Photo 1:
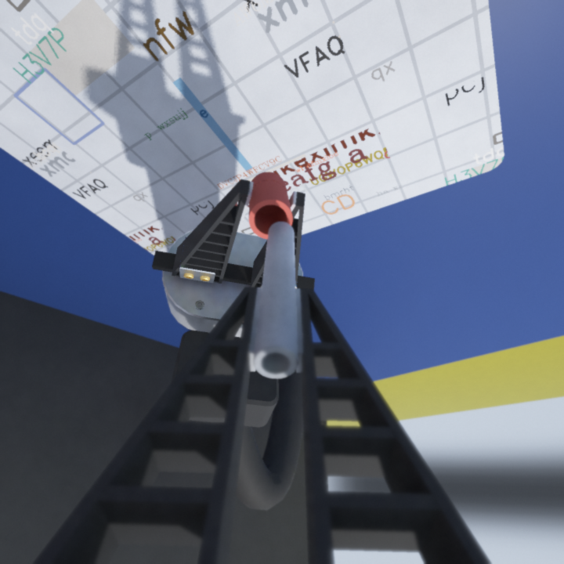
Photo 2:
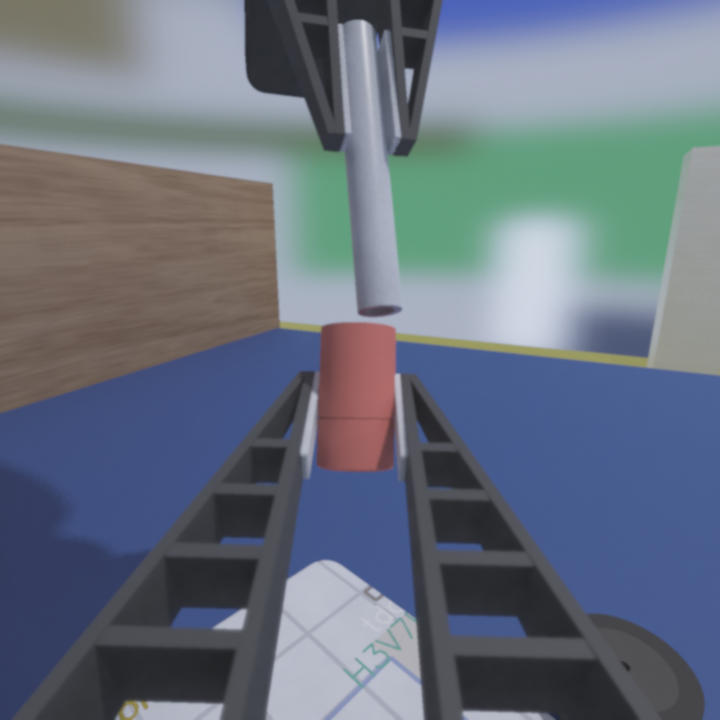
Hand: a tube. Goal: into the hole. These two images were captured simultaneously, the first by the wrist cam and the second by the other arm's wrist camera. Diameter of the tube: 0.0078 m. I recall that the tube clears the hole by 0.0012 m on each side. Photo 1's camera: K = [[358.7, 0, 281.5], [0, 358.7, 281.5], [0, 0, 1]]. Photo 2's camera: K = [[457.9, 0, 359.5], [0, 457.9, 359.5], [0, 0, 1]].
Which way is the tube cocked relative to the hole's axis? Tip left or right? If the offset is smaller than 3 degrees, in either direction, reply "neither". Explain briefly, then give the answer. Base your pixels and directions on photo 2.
Tip at [379, 311]
50 mm back along its center line: [357, 57]
If it were straight, that would be at [385, 45]
The difference has a component of 27.6 px left
At about 5.34 px/mm, that's 27.6 / 5.34 = 5.2 mm
Its back end leans asin(5.2 / 50) = 6° that way, so its tip points right
So: Right
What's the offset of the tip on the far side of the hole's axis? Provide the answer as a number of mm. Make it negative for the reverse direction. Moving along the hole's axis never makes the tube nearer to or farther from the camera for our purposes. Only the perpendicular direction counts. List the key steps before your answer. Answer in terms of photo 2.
Photo 2: tip at [379, 311], hole at [358, 329]
Photo 1: tip at [281, 233], hole at [270, 220]
Let g be the gap along the axis, d the offset away from photo 2's camera, and s the offset to the right in photo 2
s ≈ 3.7 mm
In photo 2 it looks 3.1 mm out along the axis: 0.98 g - 0.18 d = 3.1
In photo 1 it looks 4.3 mm out along the axis: 0.45 g - 0.84 d + 0.3 s = 4.3
Solving: g = 2.7 mm, d = -2.3 mm
So: -2.3
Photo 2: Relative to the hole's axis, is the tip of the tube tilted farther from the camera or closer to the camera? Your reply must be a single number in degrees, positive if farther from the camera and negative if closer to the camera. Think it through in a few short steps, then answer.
Tip at [379, 311]
50 mm back along its center line: [357, 57]
If it were straight, that would be at [385, 45]
The difference has a component of 11.0 px farther from the camera
At about 4.16 px/mm, that's 11.0 / 4.16 = 2.6 mm
Its back end leans asin(2.6 / 50) = 3° that way, so its tip points closer to the camera
So: -3
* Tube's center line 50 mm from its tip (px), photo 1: [276, 346]
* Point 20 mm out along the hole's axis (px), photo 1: [274, 255]
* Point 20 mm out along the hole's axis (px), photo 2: [361, 220]
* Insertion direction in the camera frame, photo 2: [-0.02, 0.99, -0.11]
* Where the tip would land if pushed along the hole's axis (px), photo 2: [379, 327]
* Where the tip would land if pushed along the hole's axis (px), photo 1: [280, 229]
